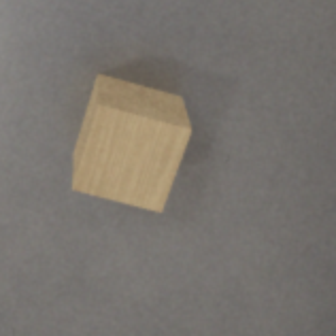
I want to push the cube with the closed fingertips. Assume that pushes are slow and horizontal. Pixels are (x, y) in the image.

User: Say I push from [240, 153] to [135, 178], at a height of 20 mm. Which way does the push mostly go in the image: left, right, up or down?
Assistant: left

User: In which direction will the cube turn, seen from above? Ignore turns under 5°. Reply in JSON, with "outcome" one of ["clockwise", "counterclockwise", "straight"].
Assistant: {"outcome": "clockwise"}
